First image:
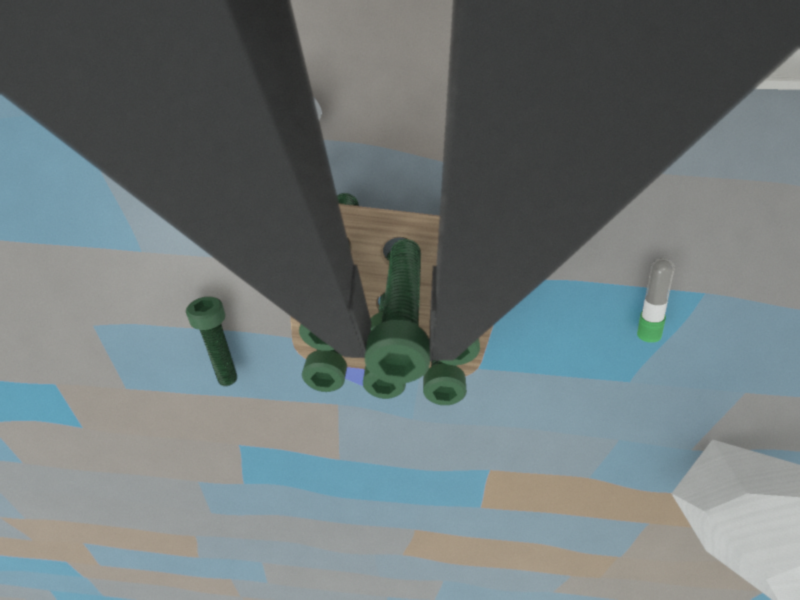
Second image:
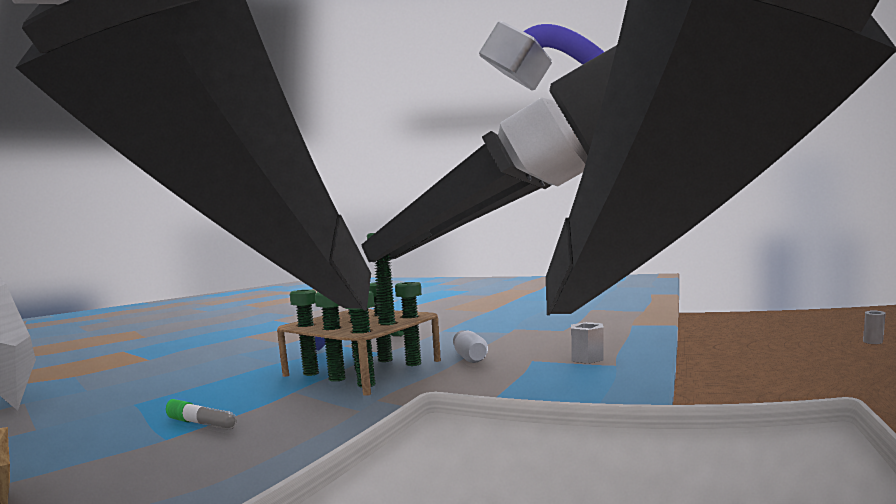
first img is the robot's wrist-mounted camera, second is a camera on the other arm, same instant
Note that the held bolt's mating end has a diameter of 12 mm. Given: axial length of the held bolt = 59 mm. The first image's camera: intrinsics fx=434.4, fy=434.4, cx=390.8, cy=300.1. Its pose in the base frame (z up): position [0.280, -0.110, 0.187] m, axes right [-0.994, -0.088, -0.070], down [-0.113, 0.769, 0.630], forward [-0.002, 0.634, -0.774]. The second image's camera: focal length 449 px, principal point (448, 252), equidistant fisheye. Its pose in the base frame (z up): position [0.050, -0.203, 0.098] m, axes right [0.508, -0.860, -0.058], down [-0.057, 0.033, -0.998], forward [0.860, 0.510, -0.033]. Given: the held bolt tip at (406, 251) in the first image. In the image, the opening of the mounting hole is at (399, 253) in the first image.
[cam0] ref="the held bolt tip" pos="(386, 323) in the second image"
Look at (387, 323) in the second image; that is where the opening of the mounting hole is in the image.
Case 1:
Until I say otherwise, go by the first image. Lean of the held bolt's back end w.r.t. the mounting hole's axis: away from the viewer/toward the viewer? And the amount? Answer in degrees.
0.0°
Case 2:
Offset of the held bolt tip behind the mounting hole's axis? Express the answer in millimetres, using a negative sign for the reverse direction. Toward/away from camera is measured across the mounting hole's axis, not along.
-2
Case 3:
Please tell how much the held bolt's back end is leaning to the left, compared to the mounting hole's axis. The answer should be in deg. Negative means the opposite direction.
0.0
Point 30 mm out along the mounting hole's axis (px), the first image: (394, 301)
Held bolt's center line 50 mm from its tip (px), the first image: (398, 342)
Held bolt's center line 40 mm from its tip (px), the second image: (382, 262)
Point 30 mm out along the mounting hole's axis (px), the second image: (384, 278)
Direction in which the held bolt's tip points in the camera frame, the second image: [0.06, 1.00, 0.03]
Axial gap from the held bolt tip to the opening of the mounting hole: 1 mm
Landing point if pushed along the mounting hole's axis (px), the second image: (387, 324)
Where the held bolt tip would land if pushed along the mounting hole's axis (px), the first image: (406, 250)
